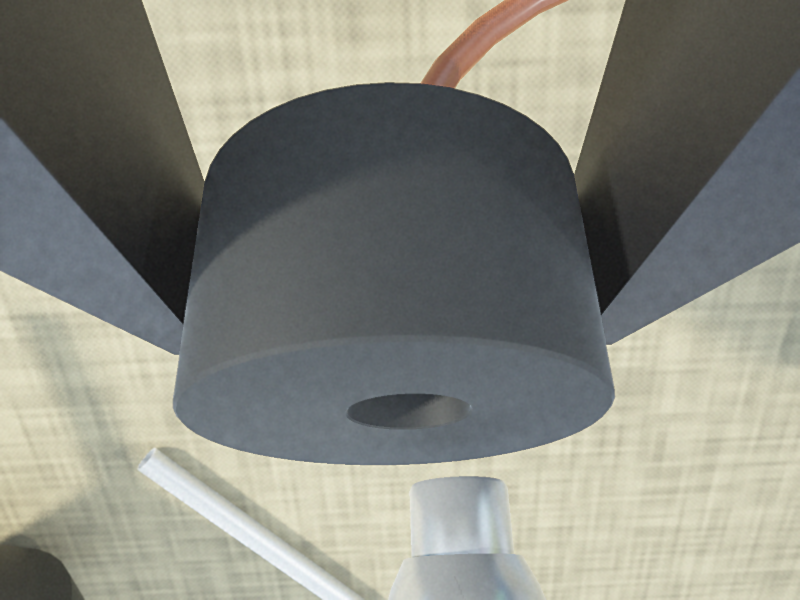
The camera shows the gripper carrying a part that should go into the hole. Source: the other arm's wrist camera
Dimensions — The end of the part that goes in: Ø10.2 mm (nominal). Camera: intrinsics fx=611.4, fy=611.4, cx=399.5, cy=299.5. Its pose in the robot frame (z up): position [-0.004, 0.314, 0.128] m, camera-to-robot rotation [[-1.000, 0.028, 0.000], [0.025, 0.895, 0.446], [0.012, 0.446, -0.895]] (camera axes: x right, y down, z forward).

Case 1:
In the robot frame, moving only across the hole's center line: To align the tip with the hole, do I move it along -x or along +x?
+x
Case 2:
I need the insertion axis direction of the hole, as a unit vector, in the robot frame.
[0.00, -0.60, -0.80]
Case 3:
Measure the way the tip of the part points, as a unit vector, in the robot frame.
[0.00, -0.60, -0.80]
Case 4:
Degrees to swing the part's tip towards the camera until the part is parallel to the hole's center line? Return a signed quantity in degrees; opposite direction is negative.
0
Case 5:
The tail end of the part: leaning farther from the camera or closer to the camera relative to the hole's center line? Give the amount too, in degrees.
0 deg
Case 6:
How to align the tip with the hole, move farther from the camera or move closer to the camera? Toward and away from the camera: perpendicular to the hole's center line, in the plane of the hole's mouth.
closer
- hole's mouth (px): [408, 413]
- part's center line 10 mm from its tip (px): [464, 590]
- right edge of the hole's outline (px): [470, 410]
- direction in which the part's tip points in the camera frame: [-0.02, -0.89, 0.45]
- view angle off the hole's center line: 74 deg
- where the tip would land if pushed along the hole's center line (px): [454, 437]
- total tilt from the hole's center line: 0 deg
